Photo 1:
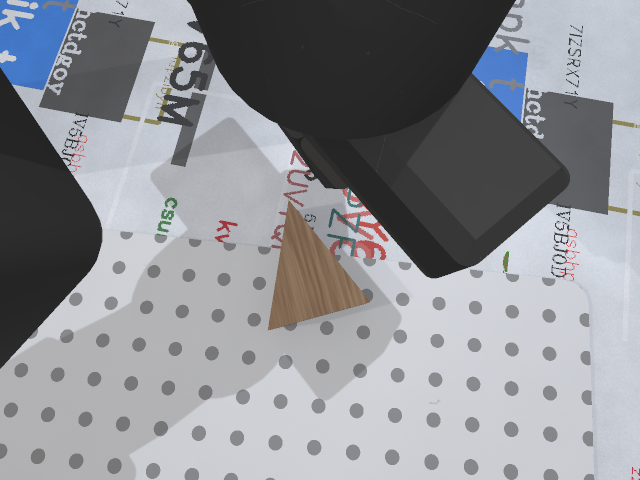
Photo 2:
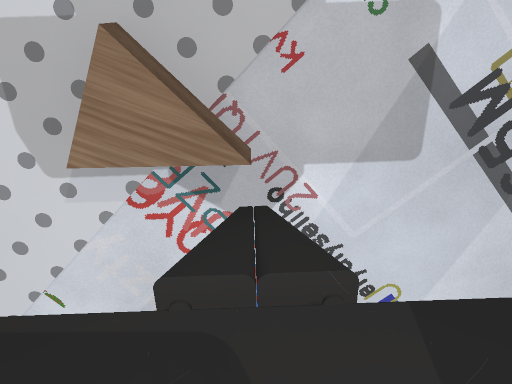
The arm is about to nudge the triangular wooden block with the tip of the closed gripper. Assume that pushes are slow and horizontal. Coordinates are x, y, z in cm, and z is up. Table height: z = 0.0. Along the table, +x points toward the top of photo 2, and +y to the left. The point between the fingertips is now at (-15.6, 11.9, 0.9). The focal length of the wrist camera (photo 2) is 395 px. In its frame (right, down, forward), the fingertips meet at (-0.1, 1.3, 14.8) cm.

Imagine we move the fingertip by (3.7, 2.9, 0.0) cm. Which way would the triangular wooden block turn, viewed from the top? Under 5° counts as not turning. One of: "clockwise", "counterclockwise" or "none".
counterclockwise
